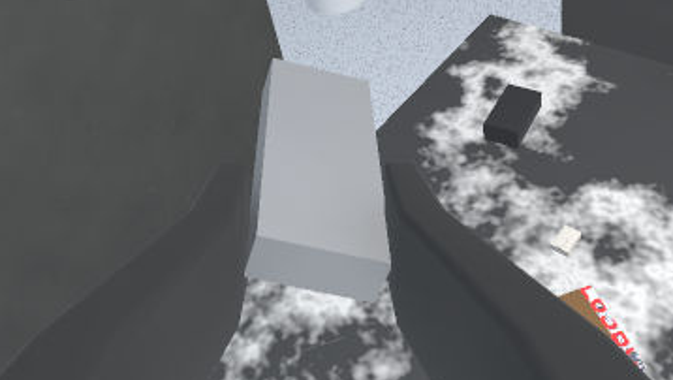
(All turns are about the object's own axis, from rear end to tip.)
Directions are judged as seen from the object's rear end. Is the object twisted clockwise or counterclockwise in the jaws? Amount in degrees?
17° clockwise
